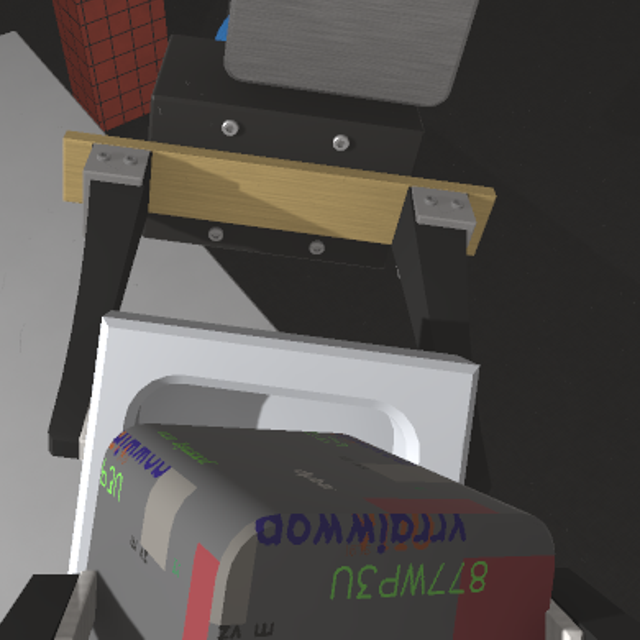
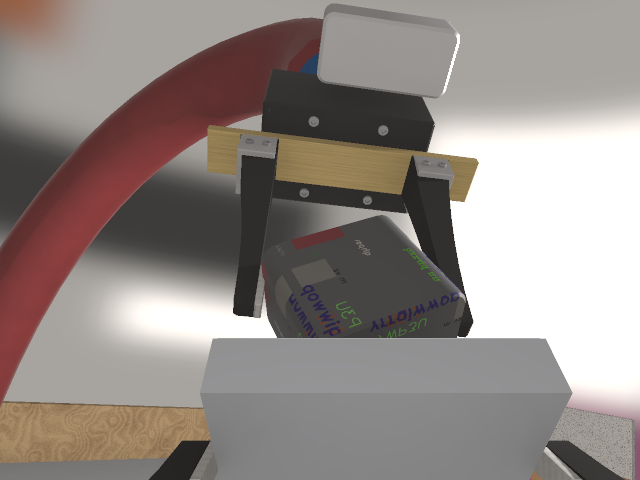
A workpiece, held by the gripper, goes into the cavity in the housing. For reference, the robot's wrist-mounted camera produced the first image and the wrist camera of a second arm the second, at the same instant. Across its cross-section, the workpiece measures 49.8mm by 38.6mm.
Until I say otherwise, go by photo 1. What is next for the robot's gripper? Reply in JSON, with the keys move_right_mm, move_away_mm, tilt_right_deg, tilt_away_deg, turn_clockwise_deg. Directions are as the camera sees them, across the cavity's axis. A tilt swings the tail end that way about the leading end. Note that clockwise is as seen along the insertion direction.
{"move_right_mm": 6.4, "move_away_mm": 1.3, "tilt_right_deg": -24, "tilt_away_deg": -5, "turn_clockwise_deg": -1}
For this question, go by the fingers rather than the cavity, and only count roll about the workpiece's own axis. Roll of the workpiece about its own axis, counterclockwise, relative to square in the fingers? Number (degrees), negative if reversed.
-9
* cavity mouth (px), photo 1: (263, 506)
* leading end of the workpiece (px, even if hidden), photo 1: (231, 542)
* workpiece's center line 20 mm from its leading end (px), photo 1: (291, 592)
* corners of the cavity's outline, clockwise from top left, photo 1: (139, 379), (414, 415), (386, 631), (111, 598)
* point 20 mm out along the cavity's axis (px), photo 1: (271, 546)
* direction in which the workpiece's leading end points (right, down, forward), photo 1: [-0.43, -0.03, 0.90]
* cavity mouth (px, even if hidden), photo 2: (375, 416)
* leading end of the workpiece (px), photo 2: (391, 360)
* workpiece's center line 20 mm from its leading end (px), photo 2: (359, 314)
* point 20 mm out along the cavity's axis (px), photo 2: (369, 357)
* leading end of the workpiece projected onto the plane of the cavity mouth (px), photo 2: (399, 417)
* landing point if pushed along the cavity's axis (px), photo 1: (229, 504)
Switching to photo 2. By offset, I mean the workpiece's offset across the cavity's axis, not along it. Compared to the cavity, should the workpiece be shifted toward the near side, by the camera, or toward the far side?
Toward the near side, 1.4 mm.
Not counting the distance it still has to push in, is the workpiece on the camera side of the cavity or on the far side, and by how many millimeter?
On the far side, 1.4 mm.
